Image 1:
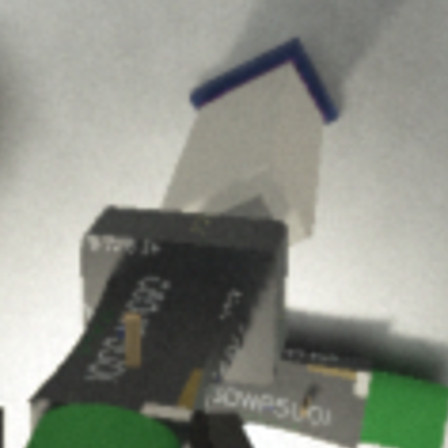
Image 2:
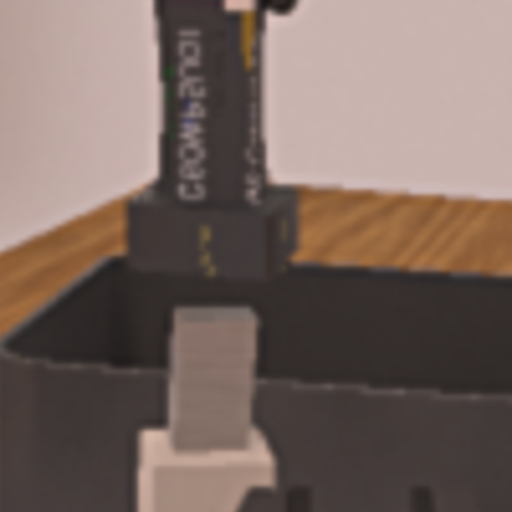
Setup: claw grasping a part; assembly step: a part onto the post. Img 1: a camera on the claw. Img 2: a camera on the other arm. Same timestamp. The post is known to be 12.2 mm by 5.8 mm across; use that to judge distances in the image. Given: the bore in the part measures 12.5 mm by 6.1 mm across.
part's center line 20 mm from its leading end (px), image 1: (158, 341)
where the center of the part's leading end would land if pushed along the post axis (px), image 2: (211, 301)
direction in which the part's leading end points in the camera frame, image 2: [0.01, 0.98, 0.21]
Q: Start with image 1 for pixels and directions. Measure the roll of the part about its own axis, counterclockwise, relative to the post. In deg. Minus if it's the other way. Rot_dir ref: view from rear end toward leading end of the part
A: -30
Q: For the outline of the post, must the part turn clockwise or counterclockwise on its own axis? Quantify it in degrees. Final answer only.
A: 30° counterclockwise
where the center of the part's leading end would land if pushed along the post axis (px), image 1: (199, 254)
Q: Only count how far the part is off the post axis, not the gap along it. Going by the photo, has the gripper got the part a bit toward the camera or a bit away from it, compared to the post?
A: A bit toward the camera, 4.4 mm.
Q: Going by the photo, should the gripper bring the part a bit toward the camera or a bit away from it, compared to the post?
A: A bit away from the camera, 4.4 mm.
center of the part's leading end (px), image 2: (213, 259)
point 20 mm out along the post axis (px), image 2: (223, 193)
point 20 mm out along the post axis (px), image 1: (200, 359)
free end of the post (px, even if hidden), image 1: (217, 290)
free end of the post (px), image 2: (215, 314)
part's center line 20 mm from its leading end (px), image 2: (212, 137)
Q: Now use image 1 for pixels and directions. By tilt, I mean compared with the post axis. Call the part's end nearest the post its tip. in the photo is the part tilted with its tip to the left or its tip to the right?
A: right
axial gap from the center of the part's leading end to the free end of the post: 0.0071 m
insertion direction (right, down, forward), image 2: [-0.06, 0.97, 0.25]
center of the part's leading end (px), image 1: (193, 275)
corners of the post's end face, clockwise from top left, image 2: (174, 308), (249, 307), (257, 320), (180, 321)
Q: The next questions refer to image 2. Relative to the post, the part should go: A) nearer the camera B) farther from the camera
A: A
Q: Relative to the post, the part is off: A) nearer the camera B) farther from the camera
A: B
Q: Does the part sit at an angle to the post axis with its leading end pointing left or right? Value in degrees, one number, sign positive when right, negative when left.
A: 4
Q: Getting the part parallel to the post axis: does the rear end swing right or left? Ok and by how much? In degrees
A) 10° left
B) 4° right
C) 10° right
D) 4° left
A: B
